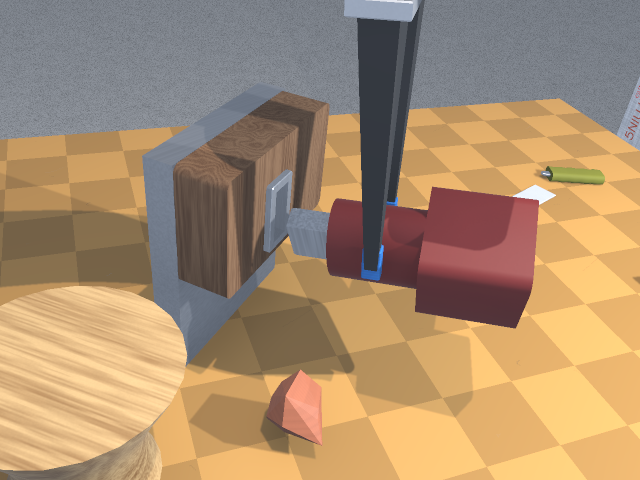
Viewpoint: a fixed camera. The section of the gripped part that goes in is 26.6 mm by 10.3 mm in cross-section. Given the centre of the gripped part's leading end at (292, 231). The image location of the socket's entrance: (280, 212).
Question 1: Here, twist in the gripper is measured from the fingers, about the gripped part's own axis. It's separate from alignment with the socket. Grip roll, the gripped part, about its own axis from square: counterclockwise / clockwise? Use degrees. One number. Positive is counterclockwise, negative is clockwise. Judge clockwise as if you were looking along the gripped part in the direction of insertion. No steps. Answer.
27

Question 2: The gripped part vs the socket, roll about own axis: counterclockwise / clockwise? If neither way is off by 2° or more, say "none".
Counterclockwise

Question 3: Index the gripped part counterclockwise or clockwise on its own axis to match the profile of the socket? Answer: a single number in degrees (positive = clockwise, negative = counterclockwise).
27

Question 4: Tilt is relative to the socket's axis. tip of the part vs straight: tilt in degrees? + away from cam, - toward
-6°

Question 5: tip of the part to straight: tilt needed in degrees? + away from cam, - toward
+6°

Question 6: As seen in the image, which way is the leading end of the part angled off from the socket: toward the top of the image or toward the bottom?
bottom

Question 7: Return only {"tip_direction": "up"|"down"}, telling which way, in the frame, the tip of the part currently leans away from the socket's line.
{"tip_direction": "down"}

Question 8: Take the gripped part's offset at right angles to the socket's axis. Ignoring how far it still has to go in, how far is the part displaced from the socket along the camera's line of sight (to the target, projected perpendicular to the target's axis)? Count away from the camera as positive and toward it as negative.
+3.7 mm

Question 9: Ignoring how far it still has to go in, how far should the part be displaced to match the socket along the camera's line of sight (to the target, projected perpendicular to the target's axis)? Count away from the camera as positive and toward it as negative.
-3.7 mm

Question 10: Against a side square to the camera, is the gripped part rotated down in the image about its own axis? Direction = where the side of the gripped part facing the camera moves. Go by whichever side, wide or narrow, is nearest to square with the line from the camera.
No

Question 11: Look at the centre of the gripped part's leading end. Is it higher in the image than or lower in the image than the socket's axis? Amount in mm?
Lower, 6.8 mm

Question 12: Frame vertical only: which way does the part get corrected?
Toward the top

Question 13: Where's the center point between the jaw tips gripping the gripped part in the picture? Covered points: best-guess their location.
(379, 248)

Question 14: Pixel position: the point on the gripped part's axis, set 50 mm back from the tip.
(397, 247)

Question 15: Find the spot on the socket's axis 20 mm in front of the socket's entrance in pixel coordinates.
(319, 225)

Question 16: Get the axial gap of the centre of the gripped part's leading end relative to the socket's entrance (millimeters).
7.3 mm

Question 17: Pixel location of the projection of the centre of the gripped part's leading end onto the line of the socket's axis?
(294, 217)

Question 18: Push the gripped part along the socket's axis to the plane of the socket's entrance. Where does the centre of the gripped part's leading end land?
(279, 226)
